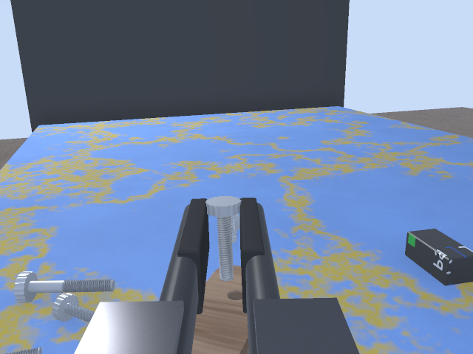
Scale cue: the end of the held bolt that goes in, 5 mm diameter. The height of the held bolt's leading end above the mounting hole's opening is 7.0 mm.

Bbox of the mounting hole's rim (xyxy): [228, 290, 244, 299]
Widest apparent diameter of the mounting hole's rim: 16 px
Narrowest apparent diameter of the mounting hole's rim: 9 px
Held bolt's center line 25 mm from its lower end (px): [223, 210]
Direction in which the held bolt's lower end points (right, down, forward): [0.04, 0.97, 0.24]
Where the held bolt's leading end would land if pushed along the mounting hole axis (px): [227, 295]
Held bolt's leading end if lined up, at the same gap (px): [235, 277]
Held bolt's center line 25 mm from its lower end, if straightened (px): [224, 211]
